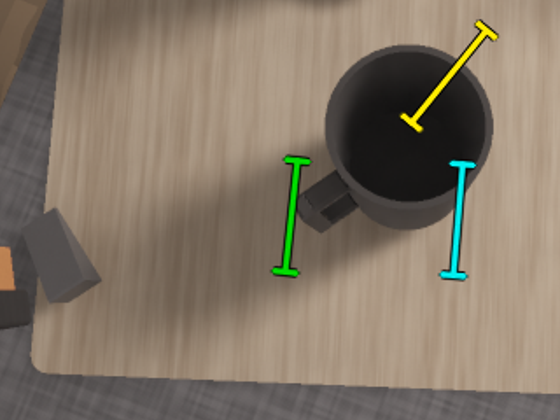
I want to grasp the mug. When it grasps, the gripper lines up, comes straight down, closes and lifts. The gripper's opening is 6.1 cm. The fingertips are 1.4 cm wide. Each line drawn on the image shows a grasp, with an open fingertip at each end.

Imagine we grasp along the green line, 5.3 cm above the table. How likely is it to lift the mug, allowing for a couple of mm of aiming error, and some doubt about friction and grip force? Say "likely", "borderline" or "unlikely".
unlikely
